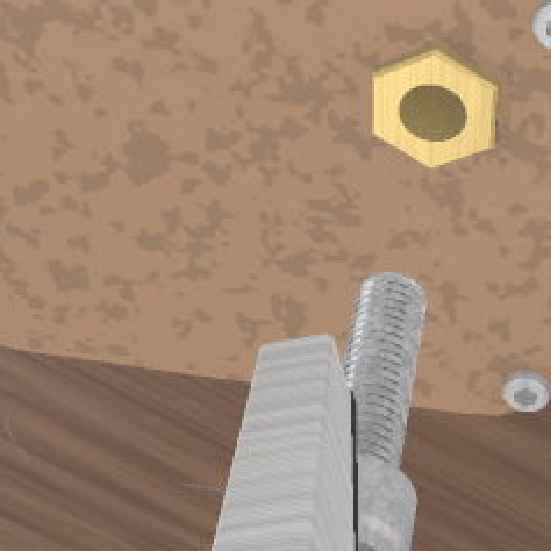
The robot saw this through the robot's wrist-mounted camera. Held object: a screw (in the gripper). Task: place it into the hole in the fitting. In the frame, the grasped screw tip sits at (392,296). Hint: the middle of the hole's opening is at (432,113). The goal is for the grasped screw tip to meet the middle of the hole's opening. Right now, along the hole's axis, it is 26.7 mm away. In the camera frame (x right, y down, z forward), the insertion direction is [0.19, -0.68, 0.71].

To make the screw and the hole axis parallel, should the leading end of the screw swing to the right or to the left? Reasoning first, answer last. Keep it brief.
Leading end at (392,296)
10 mm back along its center line: (375,383)
If it were straight, that would be at (368,379)
The difference has a component of 7.9 px to the right
At about 12.72 px/mm, that's 7.9 / 12.72 = 0.6 mm
Its back end leans asin(0.6 / 10) = 3° that way, so its leading end points to the left
Final answer: Right

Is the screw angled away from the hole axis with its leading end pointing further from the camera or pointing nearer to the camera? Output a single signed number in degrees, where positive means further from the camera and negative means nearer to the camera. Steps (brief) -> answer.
Leading end at (392,296)
10 mm back along its center line: (375,383)
If it were straight, that would be at (368,379)
The difference has a component of 1.2 px further from the camera
At about 8.85 px/mm, that's 1.2 / 8.85 = 0.1 mm
Its back end leans asin(0.1 / 10) = 1° that way, so its leading end points nearer to the camera
Final answer: -1

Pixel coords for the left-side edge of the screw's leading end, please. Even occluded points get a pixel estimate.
(358,288)

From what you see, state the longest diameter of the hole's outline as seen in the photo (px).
69 px

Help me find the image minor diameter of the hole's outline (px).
56 px

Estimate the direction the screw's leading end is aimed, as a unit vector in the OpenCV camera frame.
[0.14, -0.71, 0.70]

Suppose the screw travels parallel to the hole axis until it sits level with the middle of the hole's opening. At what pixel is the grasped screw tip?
(444,112)

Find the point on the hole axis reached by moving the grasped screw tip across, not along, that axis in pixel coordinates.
(378,297)
